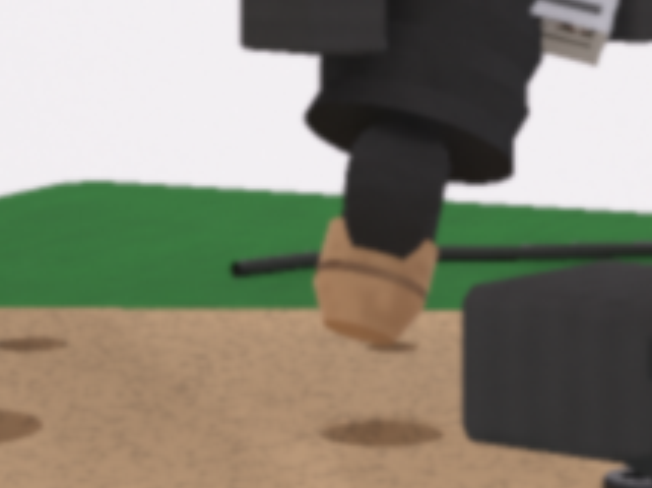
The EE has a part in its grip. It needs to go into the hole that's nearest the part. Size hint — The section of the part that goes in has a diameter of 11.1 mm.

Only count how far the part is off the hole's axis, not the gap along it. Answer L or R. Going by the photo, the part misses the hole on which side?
L
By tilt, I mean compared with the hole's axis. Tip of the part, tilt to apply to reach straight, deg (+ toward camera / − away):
-23.2°
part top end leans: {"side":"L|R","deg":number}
{"side":"R","deg":14.6}
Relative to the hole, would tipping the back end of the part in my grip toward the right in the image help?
No
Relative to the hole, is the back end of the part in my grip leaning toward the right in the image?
Yes
